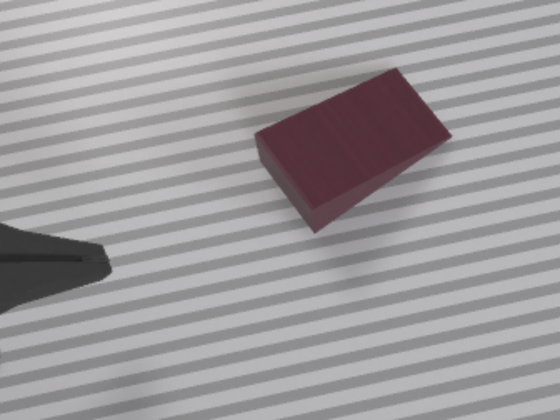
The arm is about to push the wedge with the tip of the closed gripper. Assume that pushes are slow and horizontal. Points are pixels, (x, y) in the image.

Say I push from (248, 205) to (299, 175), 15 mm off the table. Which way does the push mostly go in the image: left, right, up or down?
right

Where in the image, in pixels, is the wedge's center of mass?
(335, 154)

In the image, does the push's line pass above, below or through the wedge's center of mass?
Through it

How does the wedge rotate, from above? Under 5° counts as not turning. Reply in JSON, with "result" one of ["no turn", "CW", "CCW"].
{"result": "no turn"}
